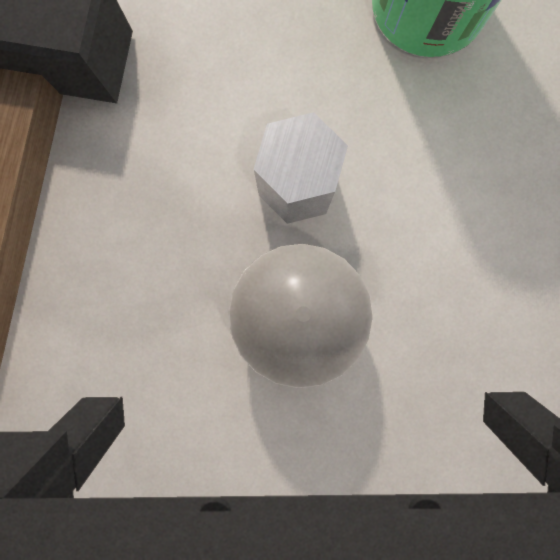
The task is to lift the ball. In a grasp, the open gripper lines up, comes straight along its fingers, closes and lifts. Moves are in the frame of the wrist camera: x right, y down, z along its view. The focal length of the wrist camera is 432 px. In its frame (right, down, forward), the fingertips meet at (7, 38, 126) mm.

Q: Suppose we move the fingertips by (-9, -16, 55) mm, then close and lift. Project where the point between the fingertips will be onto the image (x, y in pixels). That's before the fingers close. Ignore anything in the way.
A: (274, 331)

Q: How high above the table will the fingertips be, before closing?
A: 54 mm

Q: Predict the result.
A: It slips out of the fingers as they lift.
